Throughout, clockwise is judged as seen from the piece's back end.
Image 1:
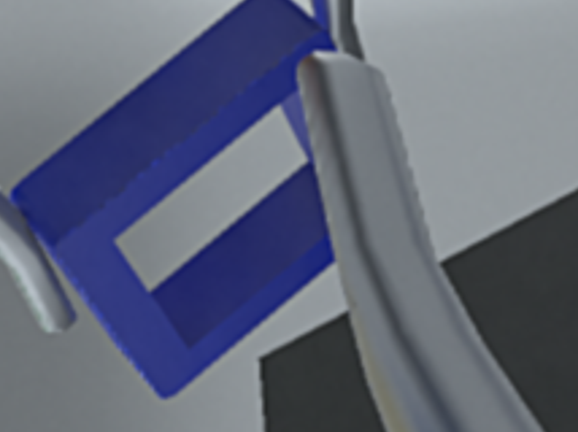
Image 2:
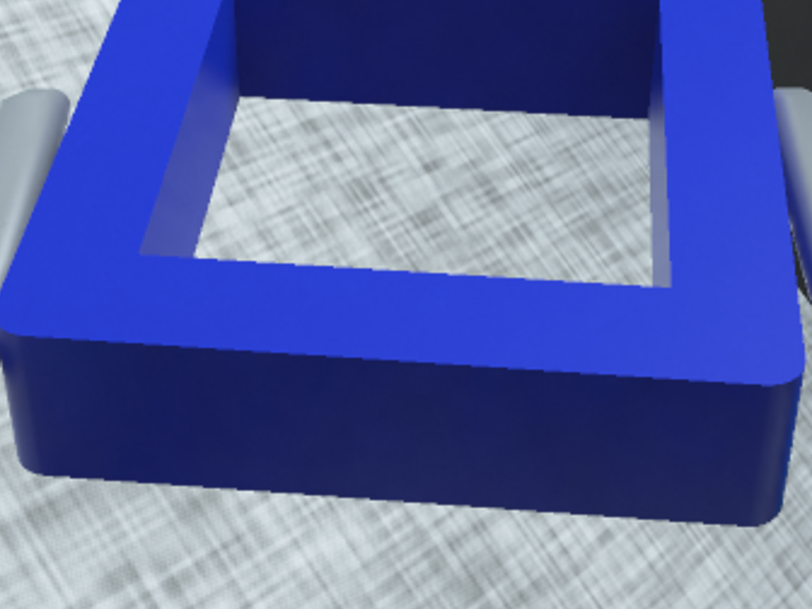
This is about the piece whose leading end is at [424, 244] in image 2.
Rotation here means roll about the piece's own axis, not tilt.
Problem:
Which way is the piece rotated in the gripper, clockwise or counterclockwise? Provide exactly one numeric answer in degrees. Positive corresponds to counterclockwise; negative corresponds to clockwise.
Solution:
-5

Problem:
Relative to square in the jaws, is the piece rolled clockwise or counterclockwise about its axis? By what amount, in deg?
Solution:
5° clockwise
